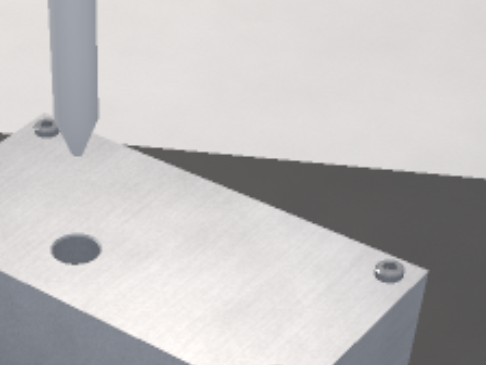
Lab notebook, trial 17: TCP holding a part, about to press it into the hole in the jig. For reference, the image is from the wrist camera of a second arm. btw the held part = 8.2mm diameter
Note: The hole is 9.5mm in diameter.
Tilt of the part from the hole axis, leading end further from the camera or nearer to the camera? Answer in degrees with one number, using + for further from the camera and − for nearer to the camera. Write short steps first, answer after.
Leading end at x=77, y=153
20 mm back along its center line: x=73, y=52
If it were straight, that would be at x=73, y=52
The difference has a component of 0.0 px nearer to the camera
At about 2.86 px/mm, that's 0.0 / 2.86 = 0.0 mm
Its top leans asin(0.0 / 20) = 0° that way
Final answer: 0

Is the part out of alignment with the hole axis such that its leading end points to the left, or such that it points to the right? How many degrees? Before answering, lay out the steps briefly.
Leading end at x=77, y=153
20 mm back along its center line: x=73, y=52
If it were straight, that would be at x=73, y=52
The difference has a component of 0.0 px to the left
At about 5.67 px/mm, that's 0.0 / 5.67 = 0.0 mm
Its top leans asin(0.0 / 20) = 0° that way
Final answer: 0°
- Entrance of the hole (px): x=76, y=248
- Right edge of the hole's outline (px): x=100, y=247
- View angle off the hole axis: 54°
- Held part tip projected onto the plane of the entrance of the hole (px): x=80, y=246
